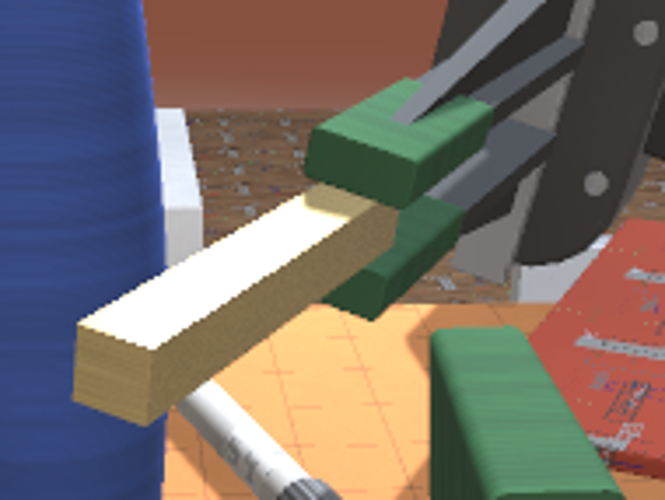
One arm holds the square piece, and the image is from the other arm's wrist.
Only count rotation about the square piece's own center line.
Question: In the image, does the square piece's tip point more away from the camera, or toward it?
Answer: Toward
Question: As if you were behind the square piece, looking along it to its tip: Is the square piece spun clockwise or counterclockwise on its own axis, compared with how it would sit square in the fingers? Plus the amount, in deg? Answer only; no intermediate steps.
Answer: Clockwise, 5°
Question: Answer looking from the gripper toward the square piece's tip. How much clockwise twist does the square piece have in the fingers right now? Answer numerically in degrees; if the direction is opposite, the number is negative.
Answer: 5
